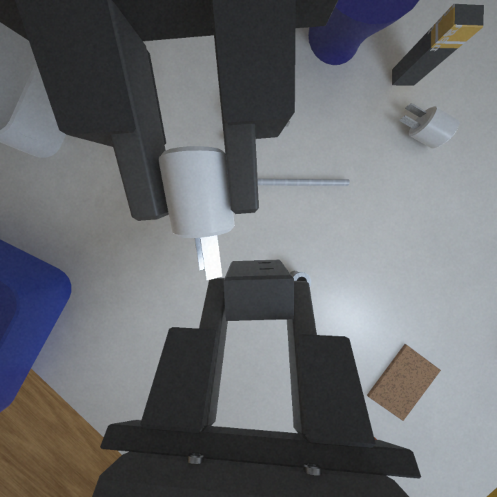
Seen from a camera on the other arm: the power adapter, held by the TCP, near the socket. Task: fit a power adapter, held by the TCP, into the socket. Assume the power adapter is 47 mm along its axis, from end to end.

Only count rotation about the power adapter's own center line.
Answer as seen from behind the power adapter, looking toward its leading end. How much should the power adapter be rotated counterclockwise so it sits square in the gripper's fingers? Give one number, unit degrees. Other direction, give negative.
-26
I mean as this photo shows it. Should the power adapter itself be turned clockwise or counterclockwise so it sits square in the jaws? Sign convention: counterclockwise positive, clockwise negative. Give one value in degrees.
-26
